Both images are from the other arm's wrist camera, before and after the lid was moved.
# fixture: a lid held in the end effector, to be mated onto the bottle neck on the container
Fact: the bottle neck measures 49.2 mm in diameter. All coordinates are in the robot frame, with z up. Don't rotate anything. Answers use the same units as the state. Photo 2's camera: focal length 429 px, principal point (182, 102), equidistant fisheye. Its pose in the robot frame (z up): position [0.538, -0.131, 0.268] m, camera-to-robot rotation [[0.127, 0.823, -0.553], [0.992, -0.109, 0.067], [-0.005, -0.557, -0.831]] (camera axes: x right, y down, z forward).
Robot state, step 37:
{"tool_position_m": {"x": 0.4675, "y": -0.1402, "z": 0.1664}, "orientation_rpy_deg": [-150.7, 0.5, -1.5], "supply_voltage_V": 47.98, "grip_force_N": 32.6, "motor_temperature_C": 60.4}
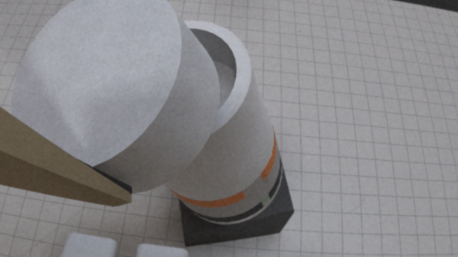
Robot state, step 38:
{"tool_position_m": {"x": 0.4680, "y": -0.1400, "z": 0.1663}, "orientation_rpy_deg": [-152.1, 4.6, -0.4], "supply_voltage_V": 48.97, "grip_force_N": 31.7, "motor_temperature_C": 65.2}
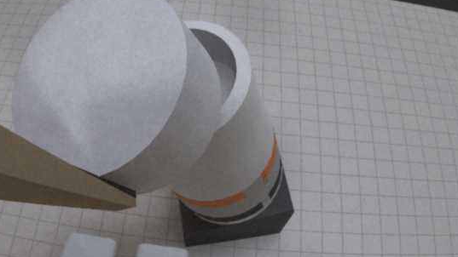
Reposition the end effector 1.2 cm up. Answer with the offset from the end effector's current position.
{"x": 0.0000, "y": 0.0000, "z": 0.0120}
